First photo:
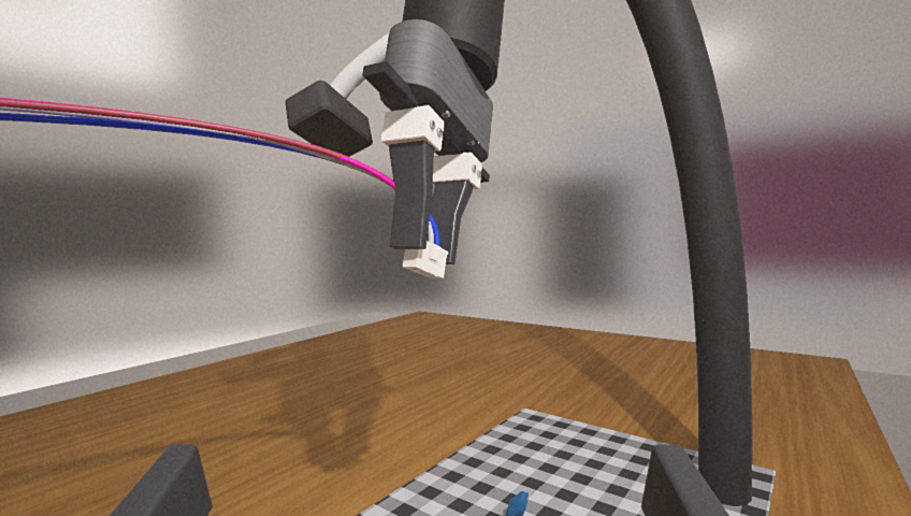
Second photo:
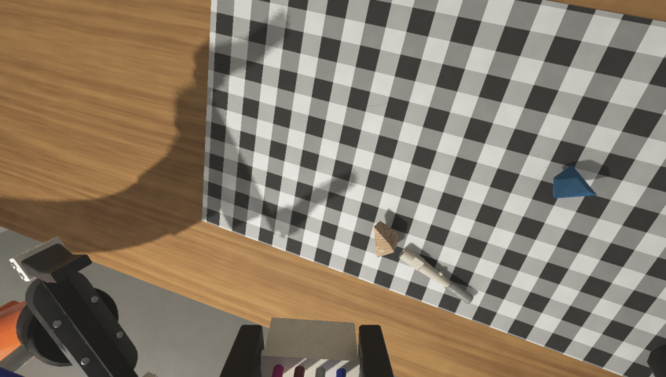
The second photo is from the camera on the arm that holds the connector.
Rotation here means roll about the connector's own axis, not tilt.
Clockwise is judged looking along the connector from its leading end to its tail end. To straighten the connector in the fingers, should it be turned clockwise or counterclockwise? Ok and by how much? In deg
6 degrees clockwise
